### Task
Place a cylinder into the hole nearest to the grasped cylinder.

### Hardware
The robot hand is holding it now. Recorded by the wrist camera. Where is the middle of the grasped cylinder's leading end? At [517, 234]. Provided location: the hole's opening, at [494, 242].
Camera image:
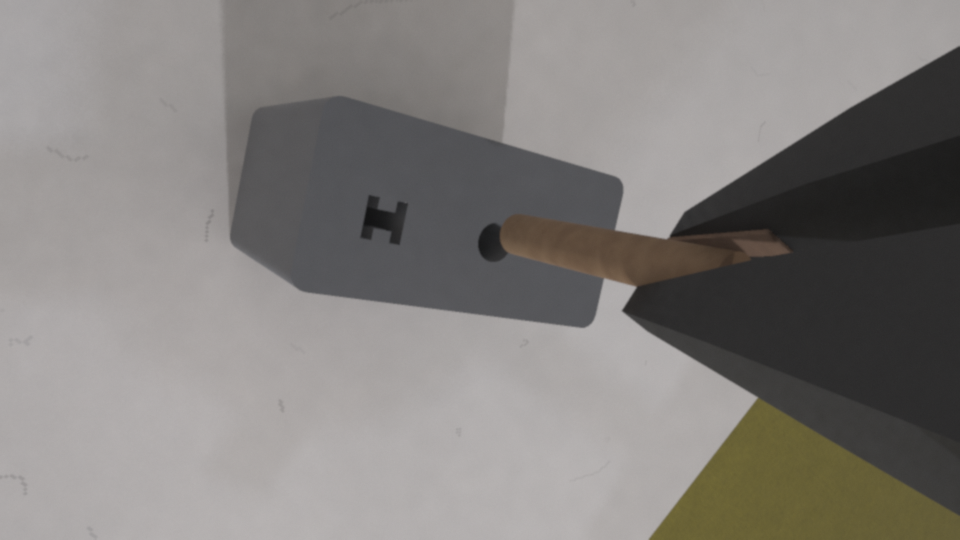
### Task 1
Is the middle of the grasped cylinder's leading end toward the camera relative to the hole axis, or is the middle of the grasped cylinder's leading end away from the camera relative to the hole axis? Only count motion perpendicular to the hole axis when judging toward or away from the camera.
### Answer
Toward
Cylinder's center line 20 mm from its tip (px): [591, 250]
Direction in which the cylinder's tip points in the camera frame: [-0.51, -0.17, 0.85]
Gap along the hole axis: 8 mm
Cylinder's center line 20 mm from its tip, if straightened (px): [591, 250]
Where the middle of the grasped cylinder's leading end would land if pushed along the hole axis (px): [491, 228]
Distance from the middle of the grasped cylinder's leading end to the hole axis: 3 mm
